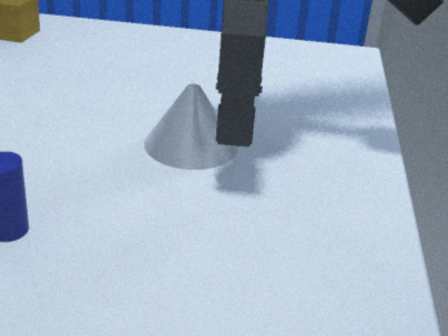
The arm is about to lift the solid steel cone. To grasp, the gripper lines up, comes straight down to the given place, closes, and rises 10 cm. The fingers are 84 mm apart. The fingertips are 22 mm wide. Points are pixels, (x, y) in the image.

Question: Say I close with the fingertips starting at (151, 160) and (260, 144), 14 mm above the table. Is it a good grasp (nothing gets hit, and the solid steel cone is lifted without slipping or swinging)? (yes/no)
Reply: no
